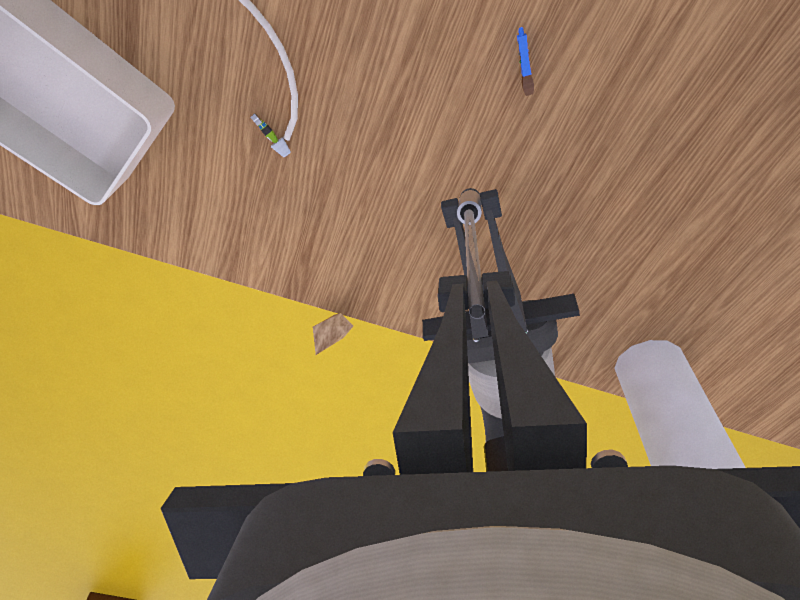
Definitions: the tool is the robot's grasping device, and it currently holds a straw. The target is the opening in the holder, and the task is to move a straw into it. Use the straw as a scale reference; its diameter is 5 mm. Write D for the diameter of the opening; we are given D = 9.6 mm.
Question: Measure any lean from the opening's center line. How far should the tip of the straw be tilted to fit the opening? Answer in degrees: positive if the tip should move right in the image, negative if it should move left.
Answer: +2°
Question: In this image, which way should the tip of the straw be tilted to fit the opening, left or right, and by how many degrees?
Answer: Right, 2 degrees
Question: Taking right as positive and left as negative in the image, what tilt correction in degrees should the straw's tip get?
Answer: 2°
